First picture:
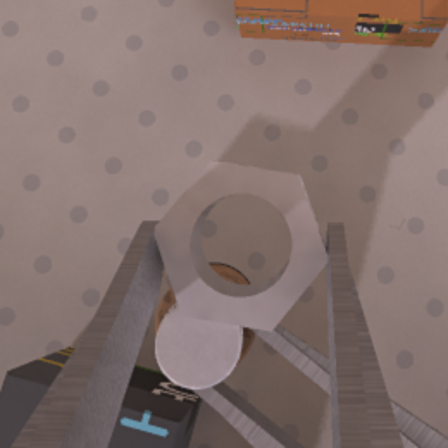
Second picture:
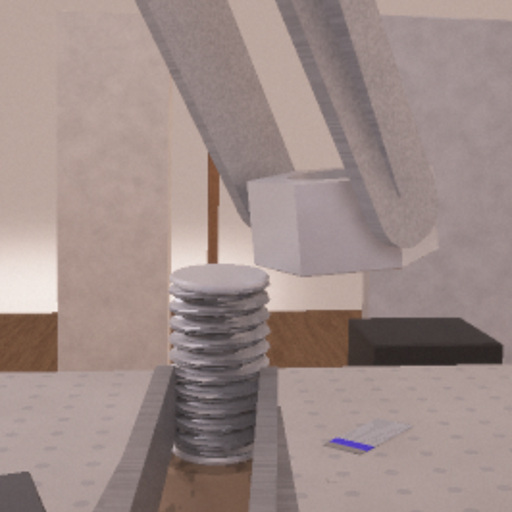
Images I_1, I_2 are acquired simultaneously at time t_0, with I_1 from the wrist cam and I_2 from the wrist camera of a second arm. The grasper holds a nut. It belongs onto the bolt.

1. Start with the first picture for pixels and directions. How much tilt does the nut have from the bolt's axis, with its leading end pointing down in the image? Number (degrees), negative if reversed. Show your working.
Leading end at (247, 237)
10 mm back along its center line: (242, 242)
If it were straight, that would be at (247, 239)
The difference has a component of 3.9 px down in the image
At about 6.02 px/mm, that's 3.9 / 6.02 = 0.6 mm
Its tail end leans asin(0.6 / 10) = 3° that way, so its leading end points up in the image
=> -3

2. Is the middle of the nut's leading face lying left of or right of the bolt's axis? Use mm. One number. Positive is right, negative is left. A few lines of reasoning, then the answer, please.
Leading end at (247, 237), bolt at (198, 344)
Gap along the axis ≈ 1.6 mm
Pushed straight on, it lands at (247, 237)
Its miss has a component of 47.2 px right
Scale that way ≈ 5.56 px/mm
Offset = 47.2 / 5.56 = 8.5 mm
=> +8.5

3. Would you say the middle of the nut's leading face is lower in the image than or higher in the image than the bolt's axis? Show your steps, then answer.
Leading end at (247, 237), bolt at (198, 344)
Gap along the axis ≈ 1.6 mm
Pushed straight on, it lands at (247, 237)
Its miss has a component of 106.8 px up in the image
Scale that way ≈ 5.68 px/mm
Offset = 106.8 / 5.68 = 18.8 mm
=> higher
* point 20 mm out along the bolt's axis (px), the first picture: (190, 365)
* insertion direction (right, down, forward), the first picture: [-0.10, 0.17, 0.98]
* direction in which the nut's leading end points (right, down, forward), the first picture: [-0.02, 0.10, 0.99]
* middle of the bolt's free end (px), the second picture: (219, 273)
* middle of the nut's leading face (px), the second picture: (346, 257)
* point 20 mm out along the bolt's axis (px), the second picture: (220, 143)
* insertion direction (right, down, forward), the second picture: [-0.02, 0.99, 0.15]
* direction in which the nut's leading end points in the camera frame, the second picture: [0.08, 0.99, 0.13]
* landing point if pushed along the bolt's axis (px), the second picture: (346, 267)

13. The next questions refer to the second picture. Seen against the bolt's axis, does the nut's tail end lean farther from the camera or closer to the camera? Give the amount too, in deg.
farther, 1 deg
